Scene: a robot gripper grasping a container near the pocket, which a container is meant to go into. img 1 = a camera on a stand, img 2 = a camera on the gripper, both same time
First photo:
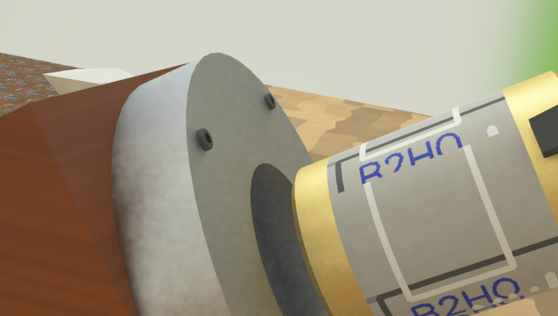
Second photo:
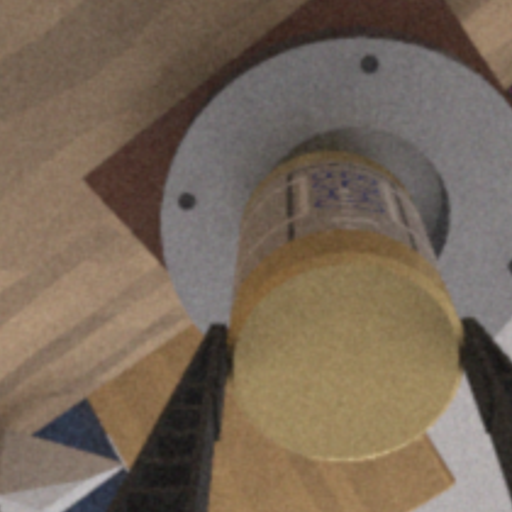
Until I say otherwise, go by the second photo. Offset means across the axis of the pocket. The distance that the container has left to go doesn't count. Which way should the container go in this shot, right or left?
It should go right.
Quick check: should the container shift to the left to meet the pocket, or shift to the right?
It should shift to the right.
